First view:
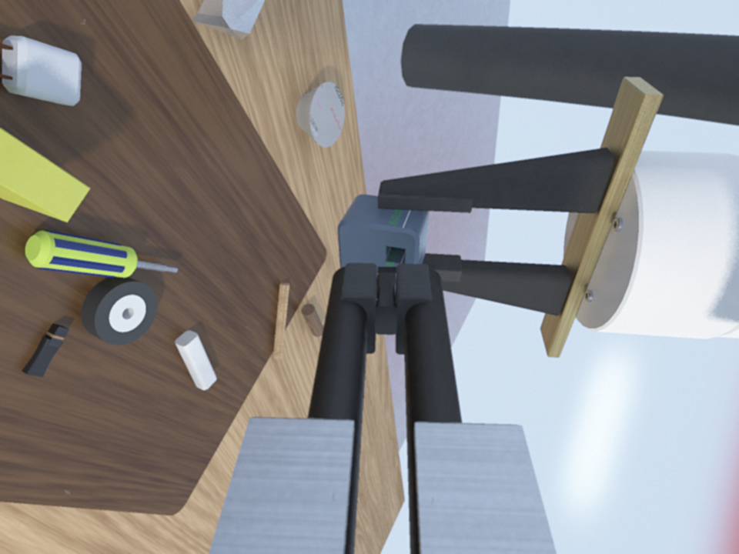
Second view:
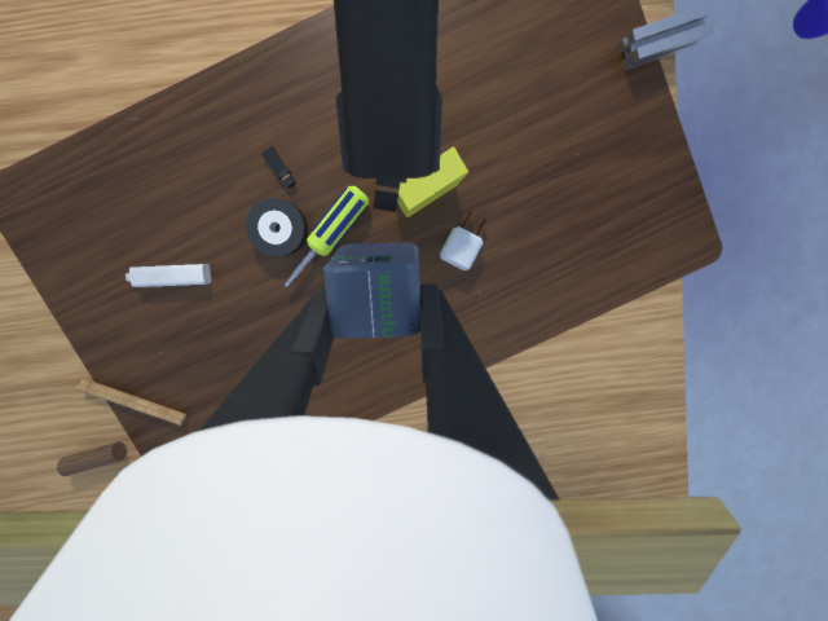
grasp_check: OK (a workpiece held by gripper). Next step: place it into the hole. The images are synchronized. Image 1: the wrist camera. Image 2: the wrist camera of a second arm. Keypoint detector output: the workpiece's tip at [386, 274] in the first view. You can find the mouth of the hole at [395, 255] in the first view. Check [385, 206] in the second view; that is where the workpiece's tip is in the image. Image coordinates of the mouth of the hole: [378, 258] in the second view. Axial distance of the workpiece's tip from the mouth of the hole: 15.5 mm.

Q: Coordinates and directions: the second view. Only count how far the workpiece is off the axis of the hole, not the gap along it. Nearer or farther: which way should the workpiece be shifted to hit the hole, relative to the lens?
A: Farther

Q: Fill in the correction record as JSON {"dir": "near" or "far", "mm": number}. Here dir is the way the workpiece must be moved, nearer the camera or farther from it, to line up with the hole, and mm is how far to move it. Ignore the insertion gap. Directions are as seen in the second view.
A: {"dir": "far", "mm": 1}

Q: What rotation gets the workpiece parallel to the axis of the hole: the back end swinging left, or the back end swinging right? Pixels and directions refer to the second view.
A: left

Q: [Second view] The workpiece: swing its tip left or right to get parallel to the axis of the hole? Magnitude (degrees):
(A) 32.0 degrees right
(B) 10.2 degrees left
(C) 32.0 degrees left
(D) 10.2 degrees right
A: D

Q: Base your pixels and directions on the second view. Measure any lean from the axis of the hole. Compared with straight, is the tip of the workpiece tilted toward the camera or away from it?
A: The tip is tilted 14.2° away from the camera.

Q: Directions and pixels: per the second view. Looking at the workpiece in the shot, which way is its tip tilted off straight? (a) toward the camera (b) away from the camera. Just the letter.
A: b
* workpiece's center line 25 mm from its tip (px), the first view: [386, 312]
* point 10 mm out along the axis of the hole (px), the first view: [389, 271]
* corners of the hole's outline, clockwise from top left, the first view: [386, 246], [405, 249], [404, 264], [385, 261]
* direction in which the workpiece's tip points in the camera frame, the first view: [0.05, -0.47, 0.88]
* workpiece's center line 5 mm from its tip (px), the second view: [387, 189]
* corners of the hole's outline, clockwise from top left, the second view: [368, 256], [391, 255], [390, 261], [365, 262]
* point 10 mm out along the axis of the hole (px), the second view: [376, 225]
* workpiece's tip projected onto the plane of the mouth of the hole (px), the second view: [388, 258]
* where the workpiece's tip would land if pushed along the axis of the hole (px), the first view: [396, 249]

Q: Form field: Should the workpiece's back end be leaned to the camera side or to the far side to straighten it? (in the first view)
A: The back end should be leaned 14.8° to the far side.

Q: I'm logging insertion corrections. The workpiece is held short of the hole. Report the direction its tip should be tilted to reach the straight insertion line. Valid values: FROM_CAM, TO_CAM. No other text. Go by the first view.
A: TO_CAM
